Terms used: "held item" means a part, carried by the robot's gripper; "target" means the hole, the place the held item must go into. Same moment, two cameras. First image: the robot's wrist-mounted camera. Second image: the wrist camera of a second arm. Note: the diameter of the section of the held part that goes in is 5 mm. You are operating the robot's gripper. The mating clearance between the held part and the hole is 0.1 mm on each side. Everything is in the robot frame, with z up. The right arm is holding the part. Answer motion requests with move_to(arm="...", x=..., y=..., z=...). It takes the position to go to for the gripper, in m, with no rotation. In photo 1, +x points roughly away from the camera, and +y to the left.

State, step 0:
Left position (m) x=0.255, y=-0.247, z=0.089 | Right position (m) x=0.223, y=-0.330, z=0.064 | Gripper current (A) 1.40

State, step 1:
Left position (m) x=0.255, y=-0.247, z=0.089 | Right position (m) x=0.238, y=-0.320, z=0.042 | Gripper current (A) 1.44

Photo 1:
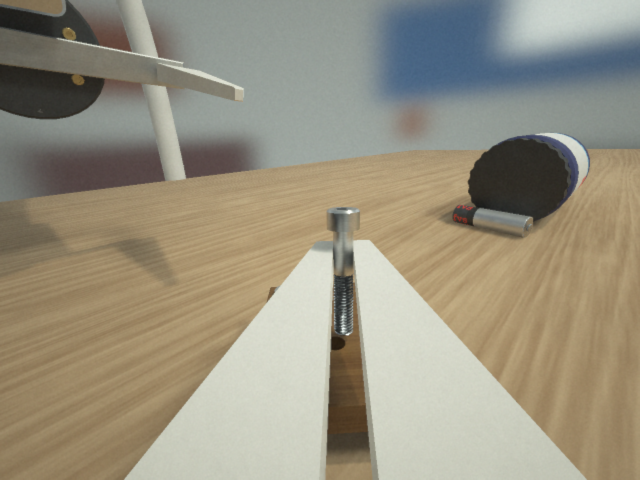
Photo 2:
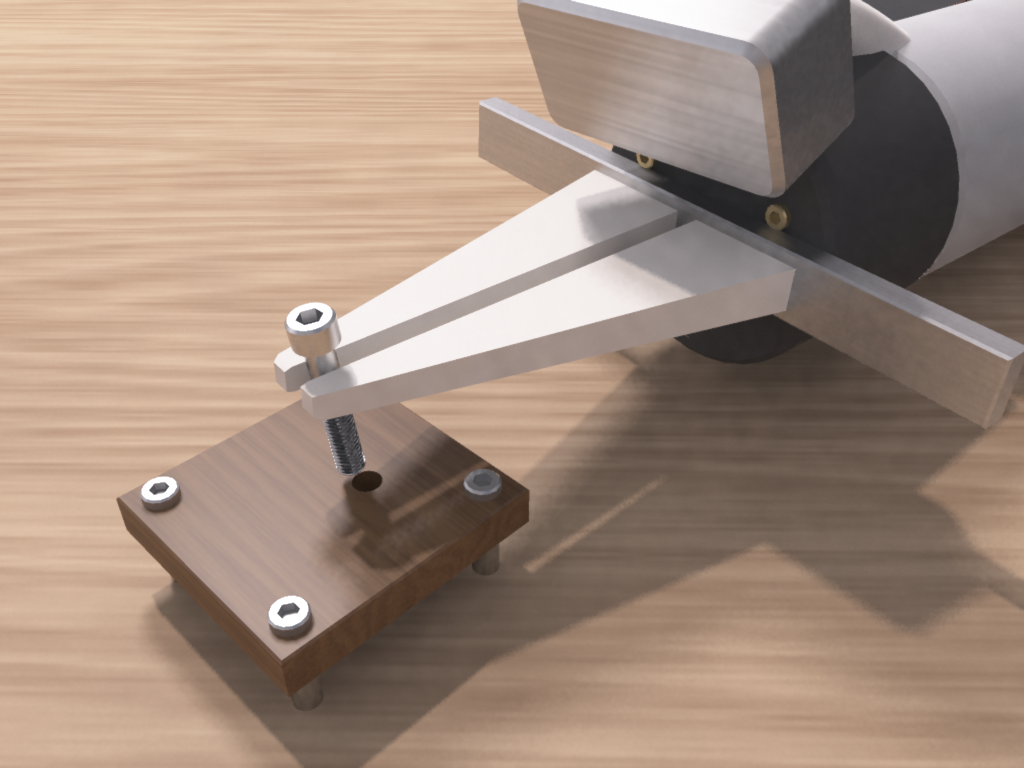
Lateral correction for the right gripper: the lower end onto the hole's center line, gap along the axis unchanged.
move_to(arm="right", x=0.237, y=-0.318, z=0.042)
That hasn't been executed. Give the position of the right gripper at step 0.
x=0.223, y=-0.330, z=0.064
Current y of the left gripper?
-0.247
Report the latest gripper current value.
1.44 A
